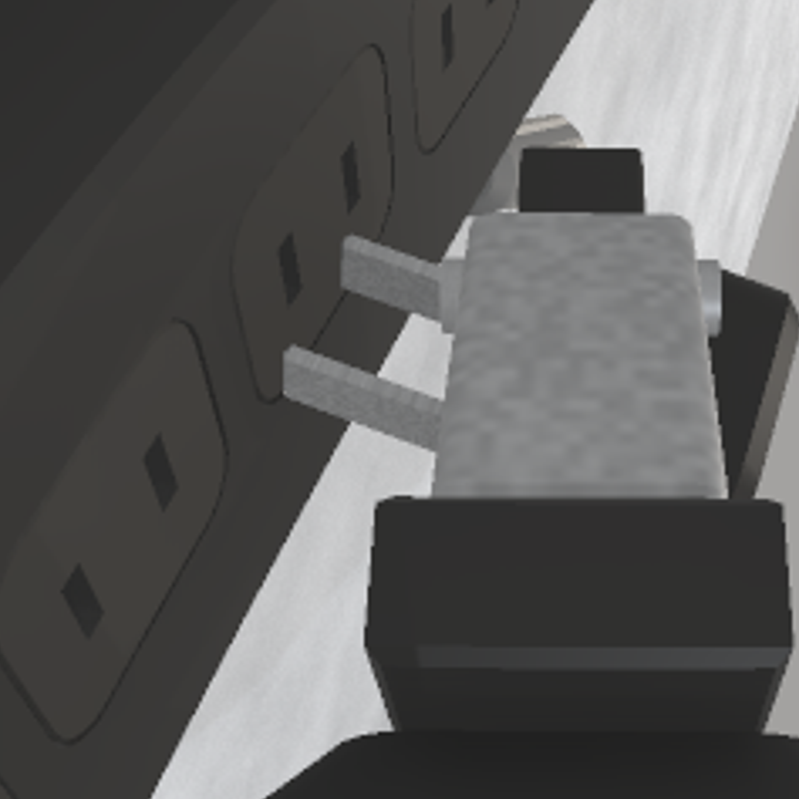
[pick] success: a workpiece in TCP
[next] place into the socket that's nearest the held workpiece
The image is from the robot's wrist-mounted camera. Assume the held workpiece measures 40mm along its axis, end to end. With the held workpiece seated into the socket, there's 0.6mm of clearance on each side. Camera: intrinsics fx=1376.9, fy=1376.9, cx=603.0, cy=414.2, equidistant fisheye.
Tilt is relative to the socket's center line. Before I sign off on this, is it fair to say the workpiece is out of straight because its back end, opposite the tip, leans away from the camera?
Yes
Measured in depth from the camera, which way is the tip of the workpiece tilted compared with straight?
Toward the camera
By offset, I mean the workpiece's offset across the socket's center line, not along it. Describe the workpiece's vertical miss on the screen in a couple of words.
Too far down
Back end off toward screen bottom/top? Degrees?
Toward screen bottom, 5°
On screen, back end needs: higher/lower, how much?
Higher, 5°
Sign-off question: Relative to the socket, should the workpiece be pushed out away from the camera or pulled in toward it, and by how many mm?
Out away from the camera, 3.5 mm
